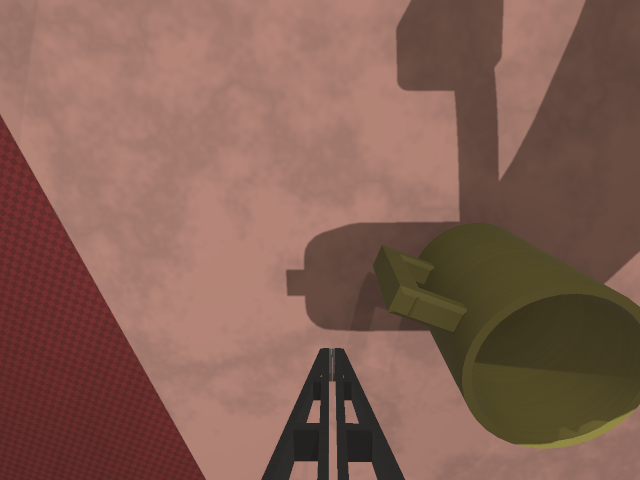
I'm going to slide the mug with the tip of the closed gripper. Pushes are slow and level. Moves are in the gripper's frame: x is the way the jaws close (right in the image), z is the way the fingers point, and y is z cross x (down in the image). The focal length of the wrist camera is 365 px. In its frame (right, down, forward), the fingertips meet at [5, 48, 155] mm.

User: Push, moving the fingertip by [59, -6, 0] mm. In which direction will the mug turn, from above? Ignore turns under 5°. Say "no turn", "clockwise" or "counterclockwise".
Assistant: no turn
